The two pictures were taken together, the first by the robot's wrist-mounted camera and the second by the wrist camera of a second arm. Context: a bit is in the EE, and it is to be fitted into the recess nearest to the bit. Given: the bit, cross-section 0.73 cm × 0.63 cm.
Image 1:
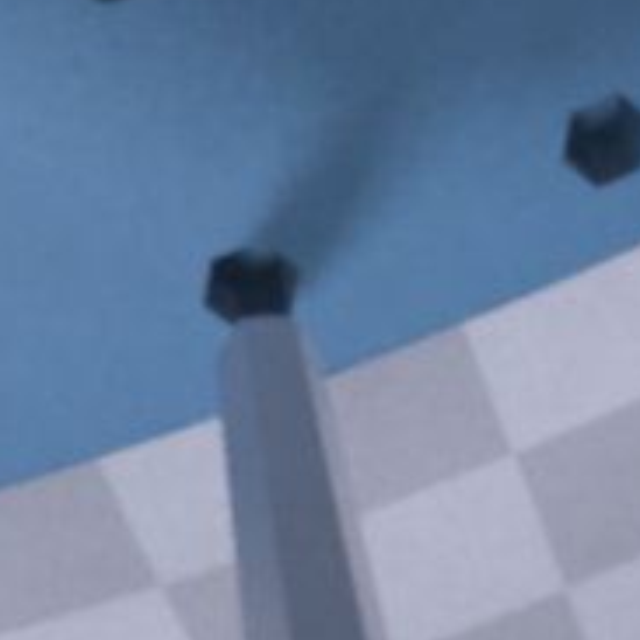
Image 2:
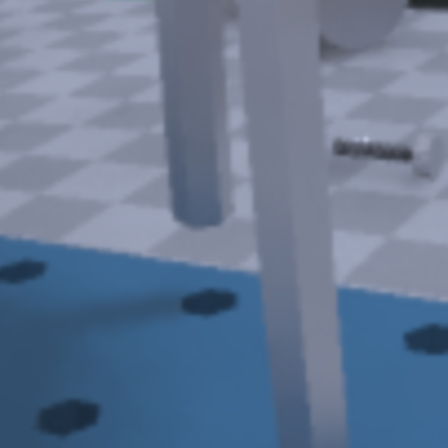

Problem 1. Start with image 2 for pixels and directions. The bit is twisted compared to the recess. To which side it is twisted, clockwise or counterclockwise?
Clockwise
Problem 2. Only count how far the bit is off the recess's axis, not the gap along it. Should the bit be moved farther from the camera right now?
No
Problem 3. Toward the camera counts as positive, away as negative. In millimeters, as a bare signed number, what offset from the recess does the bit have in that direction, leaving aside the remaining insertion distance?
-0.8
